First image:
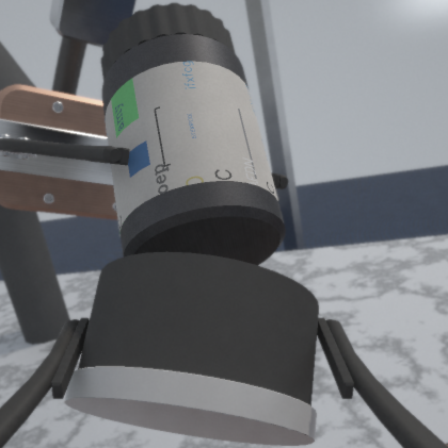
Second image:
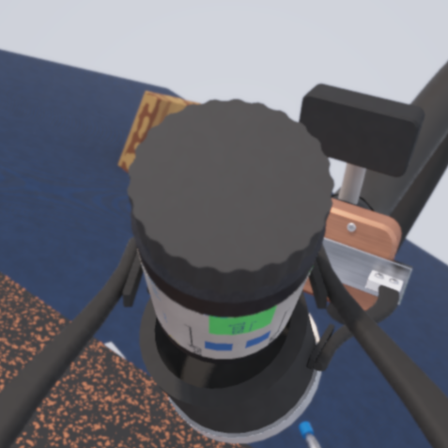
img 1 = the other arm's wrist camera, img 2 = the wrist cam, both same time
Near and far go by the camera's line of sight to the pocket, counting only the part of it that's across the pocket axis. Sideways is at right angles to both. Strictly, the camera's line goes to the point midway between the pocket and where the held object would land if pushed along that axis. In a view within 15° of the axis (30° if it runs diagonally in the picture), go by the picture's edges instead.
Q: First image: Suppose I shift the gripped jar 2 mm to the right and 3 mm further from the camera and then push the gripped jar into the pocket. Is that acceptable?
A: Not yet. Tilt the gripped jar's back end 18 degrees to the right and 3 degrees nearer to the camera, pivoting on its leading end. Then make that move, and slide it straight in.
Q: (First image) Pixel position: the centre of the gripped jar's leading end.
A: (206, 254)
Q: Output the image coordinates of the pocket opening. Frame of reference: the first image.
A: (208, 297)
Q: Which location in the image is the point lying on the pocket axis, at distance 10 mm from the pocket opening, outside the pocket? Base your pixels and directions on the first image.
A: (213, 265)
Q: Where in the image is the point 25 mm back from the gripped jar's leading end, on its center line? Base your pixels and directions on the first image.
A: (191, 180)
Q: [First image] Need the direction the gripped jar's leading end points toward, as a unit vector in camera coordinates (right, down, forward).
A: [0.17, 0.91, -0.38]
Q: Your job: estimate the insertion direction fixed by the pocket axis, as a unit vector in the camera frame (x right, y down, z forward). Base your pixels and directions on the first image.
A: [-0.15, 0.92, -0.35]
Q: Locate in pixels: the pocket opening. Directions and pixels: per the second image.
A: (221, 318)
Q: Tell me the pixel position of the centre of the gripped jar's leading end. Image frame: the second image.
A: (223, 295)
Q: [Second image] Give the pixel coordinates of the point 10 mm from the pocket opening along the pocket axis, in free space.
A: (213, 304)
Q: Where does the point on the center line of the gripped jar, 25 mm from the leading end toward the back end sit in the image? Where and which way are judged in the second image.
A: (225, 266)
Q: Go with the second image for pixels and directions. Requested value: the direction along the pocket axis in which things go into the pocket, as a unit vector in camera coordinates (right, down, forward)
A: [0.23, 0.65, 0.73]
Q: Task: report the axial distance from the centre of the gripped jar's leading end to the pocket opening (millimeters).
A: 12
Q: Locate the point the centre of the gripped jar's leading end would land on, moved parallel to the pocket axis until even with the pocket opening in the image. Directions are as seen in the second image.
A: (230, 311)
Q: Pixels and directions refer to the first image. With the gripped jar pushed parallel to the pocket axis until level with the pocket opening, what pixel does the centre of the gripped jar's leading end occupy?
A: (200, 292)
